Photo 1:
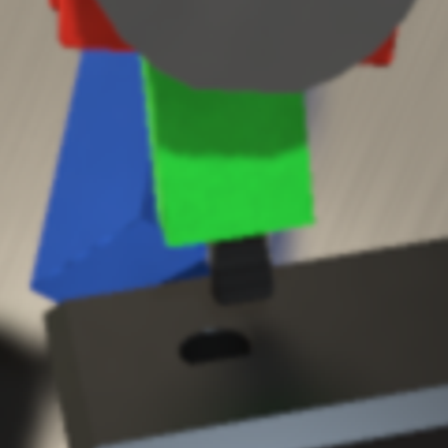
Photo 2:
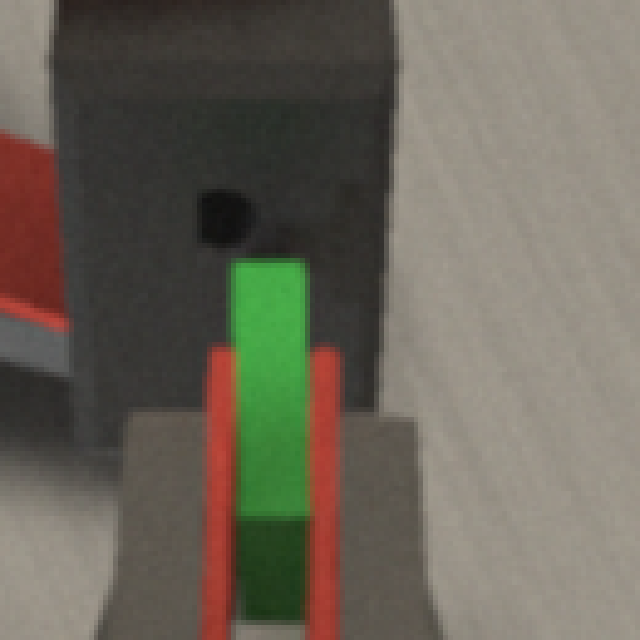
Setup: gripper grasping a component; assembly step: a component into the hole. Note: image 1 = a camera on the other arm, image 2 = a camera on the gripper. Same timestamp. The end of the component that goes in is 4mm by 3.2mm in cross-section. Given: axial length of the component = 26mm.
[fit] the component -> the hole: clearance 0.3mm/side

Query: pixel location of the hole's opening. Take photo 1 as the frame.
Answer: [215, 347]

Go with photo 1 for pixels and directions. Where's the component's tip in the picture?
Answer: [243, 294]

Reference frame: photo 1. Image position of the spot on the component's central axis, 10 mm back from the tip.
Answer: [228, 144]

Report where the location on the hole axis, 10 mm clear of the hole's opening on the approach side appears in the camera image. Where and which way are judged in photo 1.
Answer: [198, 201]

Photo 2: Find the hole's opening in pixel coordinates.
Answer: [221, 221]

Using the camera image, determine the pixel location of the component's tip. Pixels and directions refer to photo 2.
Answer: [266, 271]

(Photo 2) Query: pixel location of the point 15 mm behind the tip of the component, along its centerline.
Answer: [270, 434]

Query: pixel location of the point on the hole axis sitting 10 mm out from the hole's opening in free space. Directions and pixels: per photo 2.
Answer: [220, 323]

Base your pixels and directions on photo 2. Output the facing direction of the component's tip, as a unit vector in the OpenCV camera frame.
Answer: [-0.02, -0.70, 0.72]

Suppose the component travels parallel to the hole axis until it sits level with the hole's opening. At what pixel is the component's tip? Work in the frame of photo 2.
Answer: [266, 253]

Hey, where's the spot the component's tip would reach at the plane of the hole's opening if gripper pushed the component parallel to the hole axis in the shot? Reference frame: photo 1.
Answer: [245, 319]

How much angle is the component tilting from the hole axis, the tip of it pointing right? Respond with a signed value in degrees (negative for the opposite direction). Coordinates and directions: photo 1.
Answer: 0

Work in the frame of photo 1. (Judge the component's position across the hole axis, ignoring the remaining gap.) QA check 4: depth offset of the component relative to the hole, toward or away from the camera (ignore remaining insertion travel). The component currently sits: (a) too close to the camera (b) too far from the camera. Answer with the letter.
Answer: b

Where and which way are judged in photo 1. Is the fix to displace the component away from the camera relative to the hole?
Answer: No

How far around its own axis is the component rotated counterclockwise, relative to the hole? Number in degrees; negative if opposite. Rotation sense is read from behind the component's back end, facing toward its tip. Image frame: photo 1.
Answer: 0

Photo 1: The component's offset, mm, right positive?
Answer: 2.1 mm

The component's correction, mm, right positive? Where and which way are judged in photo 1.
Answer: -2.1 mm
